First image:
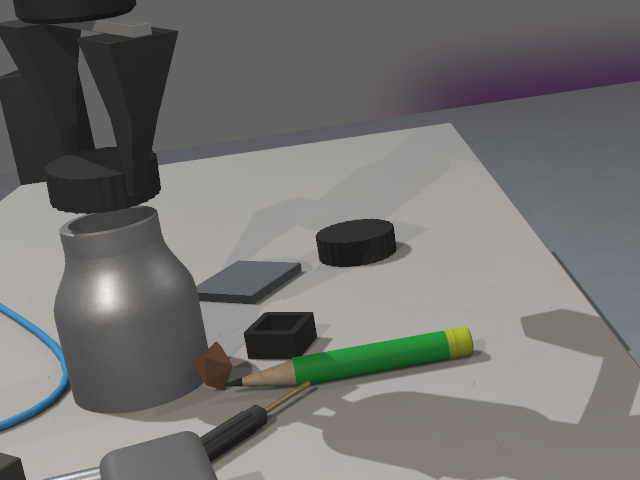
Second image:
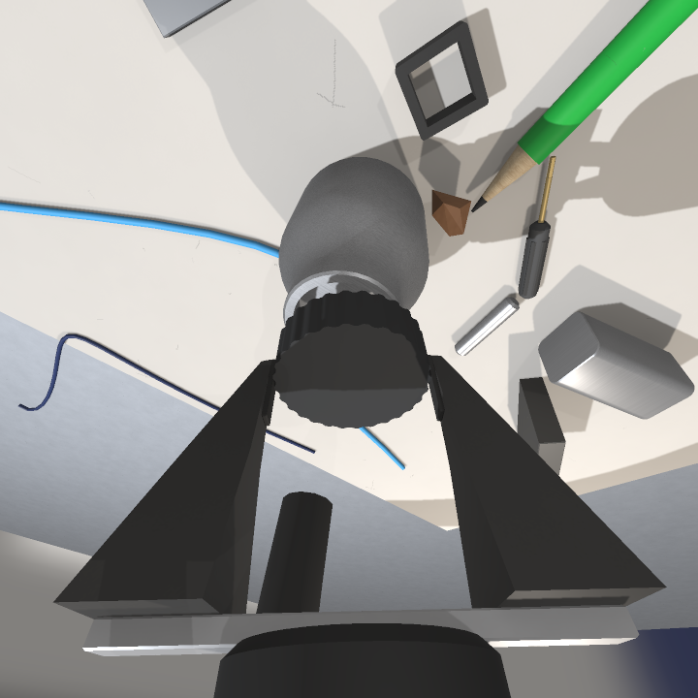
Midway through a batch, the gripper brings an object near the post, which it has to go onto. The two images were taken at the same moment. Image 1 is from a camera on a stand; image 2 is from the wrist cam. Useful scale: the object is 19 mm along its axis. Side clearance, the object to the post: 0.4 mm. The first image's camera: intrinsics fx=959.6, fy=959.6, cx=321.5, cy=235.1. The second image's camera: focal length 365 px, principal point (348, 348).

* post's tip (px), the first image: (108, 219)
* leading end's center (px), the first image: (106, 194)
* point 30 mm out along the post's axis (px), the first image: (96, 166)
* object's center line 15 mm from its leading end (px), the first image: (102, 168)
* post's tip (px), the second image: (342, 324)
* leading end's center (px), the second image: (351, 349)
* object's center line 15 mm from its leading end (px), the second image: (352, 376)
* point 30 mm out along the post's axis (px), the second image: (333, 374)
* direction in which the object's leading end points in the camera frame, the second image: [-0.02, -0.69, 0.72]
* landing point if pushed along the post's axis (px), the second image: (354, 326)
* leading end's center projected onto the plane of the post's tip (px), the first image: (111, 220)
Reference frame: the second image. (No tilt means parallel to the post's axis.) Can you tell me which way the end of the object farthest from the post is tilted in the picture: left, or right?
Right
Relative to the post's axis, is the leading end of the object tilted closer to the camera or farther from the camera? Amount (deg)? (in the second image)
farther, 1.2°
